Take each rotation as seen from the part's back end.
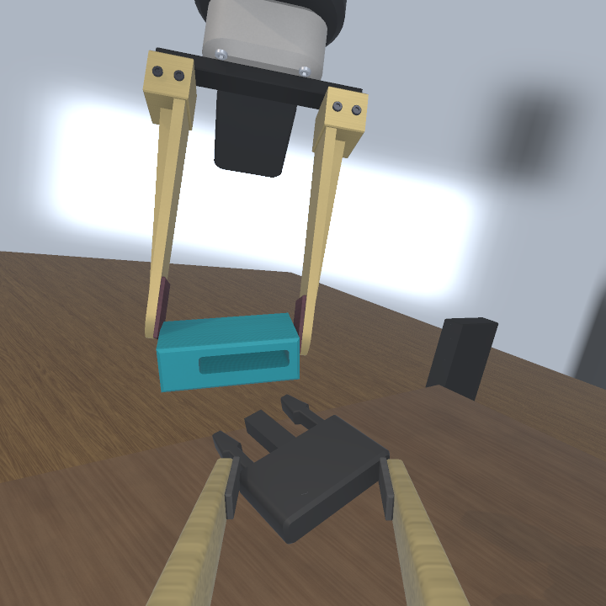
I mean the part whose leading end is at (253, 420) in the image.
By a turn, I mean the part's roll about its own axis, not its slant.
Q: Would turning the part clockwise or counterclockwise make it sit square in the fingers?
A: Clockwise

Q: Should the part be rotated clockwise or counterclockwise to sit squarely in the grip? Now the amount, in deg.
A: 9° clockwise
